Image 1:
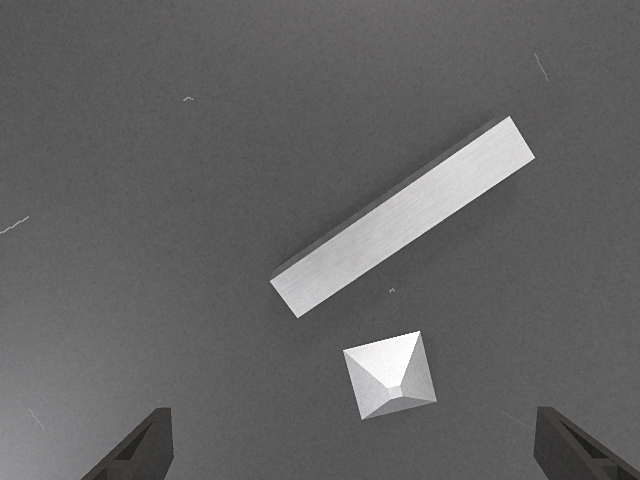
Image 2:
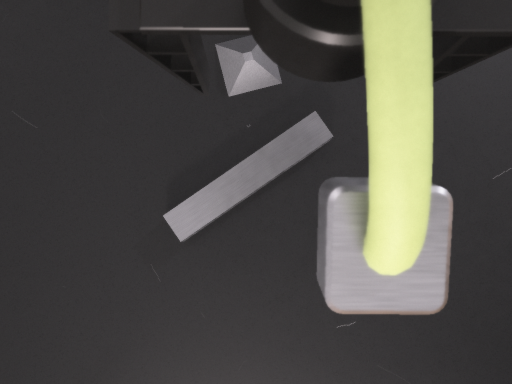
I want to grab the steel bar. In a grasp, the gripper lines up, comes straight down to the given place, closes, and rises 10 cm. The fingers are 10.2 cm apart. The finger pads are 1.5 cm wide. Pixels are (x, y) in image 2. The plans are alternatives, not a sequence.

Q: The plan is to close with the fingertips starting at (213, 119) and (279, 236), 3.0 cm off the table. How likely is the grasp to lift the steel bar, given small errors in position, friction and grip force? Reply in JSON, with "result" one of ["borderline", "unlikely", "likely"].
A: {"result": "unlikely"}

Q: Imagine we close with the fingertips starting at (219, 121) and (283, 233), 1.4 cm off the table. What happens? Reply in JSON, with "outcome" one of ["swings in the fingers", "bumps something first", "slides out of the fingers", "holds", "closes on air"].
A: {"outcome": "holds"}

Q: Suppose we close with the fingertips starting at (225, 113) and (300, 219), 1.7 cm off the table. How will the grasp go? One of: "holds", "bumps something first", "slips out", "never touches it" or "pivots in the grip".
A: holds

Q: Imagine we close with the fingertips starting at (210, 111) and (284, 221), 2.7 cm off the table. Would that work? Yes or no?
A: No

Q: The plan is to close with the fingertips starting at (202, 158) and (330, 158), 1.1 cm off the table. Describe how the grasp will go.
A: It swings in the fingers, since they grip too far from its center of mass.

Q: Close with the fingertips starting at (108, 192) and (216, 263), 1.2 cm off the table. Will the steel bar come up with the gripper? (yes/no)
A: no

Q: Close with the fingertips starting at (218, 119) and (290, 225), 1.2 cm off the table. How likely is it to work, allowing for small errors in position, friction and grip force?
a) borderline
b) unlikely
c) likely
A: c

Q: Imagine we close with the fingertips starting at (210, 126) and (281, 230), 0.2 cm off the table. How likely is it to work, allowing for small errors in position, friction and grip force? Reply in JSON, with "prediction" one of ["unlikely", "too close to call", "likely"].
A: {"prediction": "likely"}
